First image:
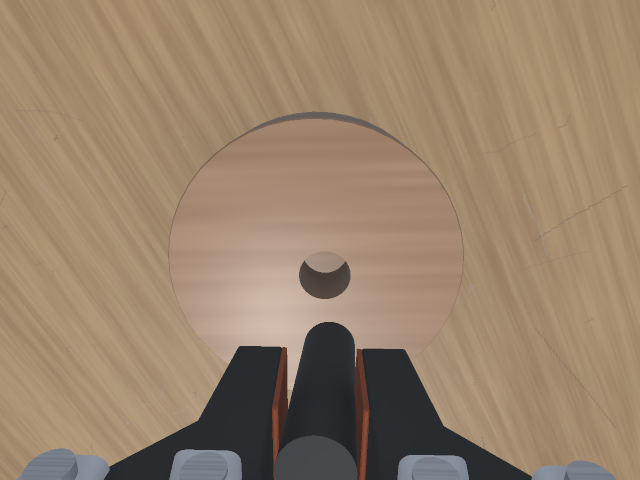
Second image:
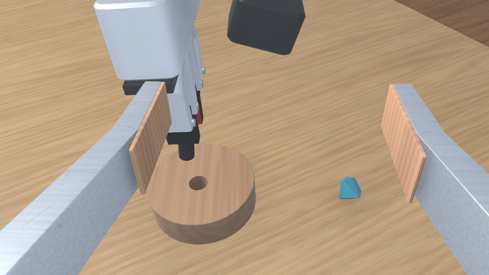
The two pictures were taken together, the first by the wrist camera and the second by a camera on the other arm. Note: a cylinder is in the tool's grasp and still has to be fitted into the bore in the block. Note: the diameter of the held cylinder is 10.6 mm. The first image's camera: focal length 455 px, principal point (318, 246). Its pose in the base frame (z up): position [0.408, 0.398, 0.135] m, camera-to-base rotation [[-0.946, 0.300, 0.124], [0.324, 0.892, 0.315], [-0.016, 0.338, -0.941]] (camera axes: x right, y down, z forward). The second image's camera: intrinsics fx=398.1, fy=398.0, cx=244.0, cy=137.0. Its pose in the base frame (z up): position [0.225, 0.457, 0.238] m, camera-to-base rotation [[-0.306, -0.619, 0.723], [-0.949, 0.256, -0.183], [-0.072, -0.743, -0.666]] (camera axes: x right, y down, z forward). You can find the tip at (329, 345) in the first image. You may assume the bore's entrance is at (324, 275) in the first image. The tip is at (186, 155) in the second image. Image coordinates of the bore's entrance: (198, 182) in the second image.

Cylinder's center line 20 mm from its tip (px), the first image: (323, 396)
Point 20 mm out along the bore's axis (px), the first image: (324, 310)
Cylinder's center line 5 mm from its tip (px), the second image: (186, 149)
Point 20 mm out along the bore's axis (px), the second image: (193, 163)
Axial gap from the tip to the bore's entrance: 29 mm
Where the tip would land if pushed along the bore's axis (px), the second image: (193, 184)
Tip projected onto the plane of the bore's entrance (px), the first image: (328, 286)
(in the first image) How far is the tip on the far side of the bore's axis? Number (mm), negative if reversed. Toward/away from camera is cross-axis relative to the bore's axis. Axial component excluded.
3
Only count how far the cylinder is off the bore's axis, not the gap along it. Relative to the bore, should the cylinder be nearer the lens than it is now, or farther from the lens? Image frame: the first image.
Nearer
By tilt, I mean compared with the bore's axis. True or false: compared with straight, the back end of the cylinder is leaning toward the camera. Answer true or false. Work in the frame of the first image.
true
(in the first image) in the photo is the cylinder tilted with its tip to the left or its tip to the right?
right
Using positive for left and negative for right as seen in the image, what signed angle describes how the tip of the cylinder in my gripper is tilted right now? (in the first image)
-3°
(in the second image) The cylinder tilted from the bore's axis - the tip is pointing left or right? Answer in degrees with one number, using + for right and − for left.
-8
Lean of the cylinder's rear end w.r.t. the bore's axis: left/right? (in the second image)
Right
